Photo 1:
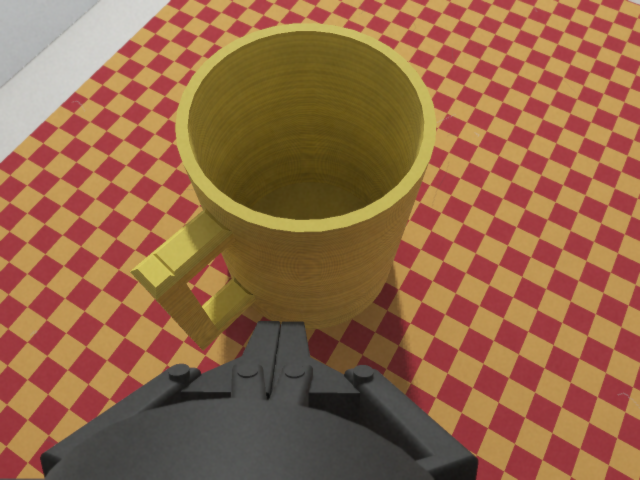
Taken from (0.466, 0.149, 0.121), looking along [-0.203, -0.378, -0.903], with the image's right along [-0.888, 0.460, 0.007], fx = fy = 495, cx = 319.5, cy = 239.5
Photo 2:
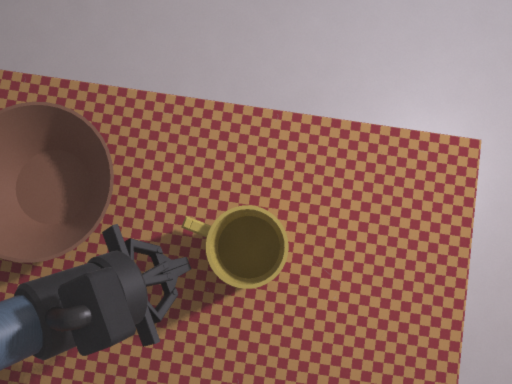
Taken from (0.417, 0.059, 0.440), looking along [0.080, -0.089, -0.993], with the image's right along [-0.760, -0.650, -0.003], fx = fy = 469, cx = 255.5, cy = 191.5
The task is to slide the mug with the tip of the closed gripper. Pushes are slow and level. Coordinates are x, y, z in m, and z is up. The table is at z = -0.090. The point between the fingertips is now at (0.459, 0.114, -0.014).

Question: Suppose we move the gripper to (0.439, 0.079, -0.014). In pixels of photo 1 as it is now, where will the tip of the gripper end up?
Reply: (290, 210)

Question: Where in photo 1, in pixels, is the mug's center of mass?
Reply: (297, 216)

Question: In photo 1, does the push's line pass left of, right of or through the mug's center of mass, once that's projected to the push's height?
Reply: Through it

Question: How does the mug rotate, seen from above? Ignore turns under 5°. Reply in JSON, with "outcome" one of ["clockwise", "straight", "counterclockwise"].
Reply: {"outcome": "straight"}
